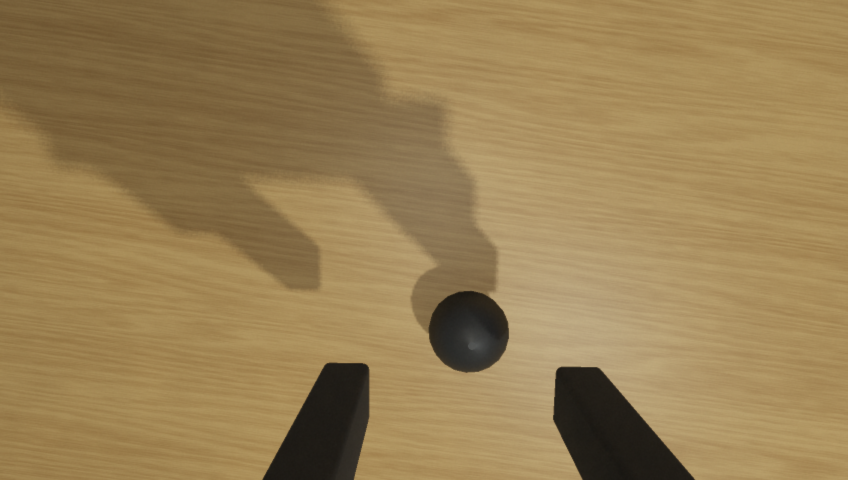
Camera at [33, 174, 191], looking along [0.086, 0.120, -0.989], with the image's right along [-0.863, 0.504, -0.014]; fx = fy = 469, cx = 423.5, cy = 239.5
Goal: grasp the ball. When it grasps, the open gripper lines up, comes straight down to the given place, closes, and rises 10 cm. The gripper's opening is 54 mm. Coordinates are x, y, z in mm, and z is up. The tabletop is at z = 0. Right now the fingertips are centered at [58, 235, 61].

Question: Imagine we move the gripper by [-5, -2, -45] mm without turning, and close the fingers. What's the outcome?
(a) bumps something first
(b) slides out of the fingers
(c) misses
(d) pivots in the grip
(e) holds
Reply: e

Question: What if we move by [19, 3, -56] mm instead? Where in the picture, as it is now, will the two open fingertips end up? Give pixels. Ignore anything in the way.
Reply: [351, 355] and [481, 357]

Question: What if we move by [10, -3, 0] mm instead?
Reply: [336, 398] and [520, 401]
